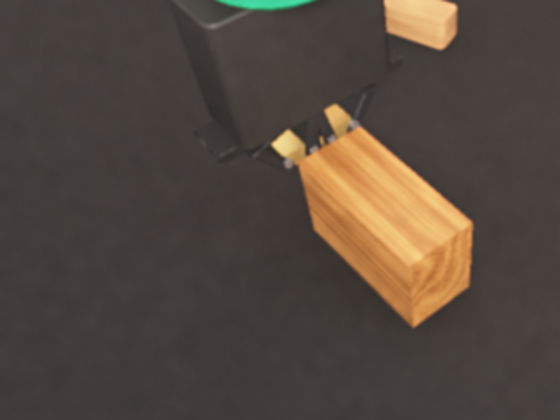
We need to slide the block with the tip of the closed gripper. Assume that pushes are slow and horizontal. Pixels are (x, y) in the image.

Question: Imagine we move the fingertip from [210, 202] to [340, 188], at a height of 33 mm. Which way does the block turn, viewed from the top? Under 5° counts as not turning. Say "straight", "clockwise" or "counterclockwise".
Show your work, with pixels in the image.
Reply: In the image, it goes mostly right.
The center of mass is at [386, 226]. Projected to the push's height, it's at [385, 216].
The push's line passes above the center of mass.
Pushing right, above the center of mass, turns it clockwise.
Answer: clockwise
